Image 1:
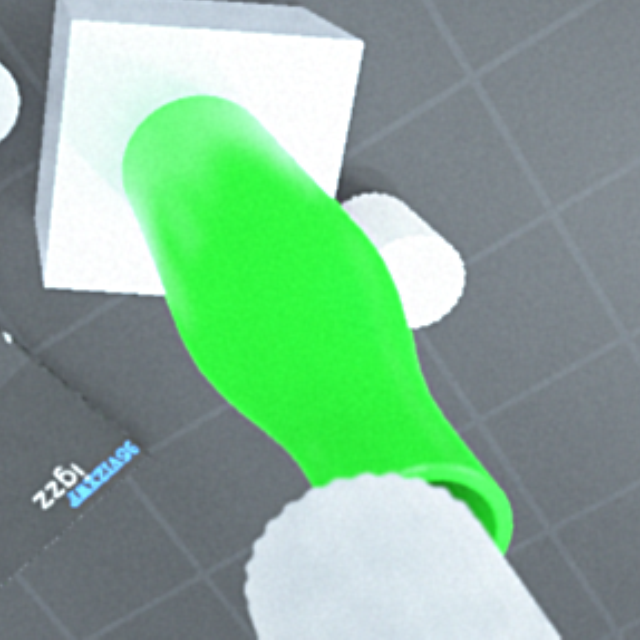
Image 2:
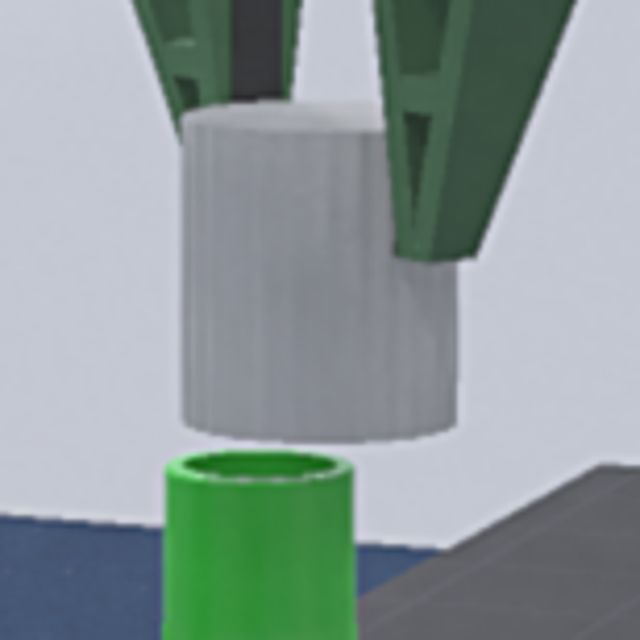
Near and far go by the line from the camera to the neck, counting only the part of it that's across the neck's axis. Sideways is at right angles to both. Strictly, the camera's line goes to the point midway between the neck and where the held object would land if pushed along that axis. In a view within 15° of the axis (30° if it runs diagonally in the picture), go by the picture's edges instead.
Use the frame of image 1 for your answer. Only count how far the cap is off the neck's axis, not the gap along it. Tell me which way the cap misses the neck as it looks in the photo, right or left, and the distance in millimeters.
Left, 7.7 millimeters

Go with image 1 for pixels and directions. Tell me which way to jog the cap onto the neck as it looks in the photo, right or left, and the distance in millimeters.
Right, 7.7 millimeters

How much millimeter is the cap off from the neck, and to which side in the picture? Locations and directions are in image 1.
7.7 mm to the left
